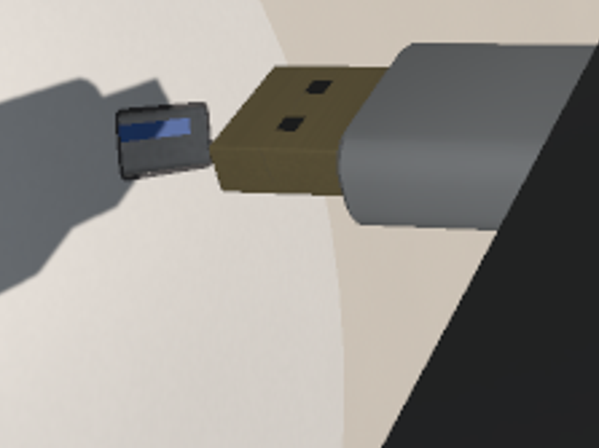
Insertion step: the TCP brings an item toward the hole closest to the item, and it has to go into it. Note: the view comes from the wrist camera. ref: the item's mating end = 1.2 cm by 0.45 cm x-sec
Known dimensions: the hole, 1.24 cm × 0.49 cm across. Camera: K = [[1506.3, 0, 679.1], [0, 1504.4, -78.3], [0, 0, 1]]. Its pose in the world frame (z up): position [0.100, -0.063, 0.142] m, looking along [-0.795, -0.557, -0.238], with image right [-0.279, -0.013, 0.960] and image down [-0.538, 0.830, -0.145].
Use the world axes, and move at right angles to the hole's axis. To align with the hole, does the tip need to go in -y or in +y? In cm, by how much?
0.10 cm +y
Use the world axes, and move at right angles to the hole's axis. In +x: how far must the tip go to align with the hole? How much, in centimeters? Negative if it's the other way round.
0.13
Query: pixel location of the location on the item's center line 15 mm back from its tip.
(417, 130)
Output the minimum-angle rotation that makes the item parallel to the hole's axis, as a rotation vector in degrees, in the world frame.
[7, 4, 0]
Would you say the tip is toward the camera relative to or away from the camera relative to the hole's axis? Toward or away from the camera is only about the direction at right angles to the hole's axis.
Away
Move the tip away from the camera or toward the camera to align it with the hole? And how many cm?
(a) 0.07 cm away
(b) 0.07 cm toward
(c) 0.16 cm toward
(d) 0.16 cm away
c
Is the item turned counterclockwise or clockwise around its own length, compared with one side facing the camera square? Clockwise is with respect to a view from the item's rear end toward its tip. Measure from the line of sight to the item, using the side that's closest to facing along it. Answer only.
Counterclockwise
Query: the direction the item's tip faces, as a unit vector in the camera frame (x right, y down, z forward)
[-0.97, 0.01, 0.24]
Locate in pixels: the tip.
(247, 126)
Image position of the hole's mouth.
(166, 139)
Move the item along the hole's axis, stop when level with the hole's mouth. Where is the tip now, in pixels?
(177, 135)
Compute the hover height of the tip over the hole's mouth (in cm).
0.66
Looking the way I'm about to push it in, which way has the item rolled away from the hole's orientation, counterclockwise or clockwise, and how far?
Counterclockwise, 31°.
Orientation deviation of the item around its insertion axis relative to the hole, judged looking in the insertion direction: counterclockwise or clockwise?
counterclockwise
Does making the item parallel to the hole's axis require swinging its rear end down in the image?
No
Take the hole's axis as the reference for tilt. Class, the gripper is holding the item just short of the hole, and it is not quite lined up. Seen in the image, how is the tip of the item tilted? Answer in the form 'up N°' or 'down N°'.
up 8°
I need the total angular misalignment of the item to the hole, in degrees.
8
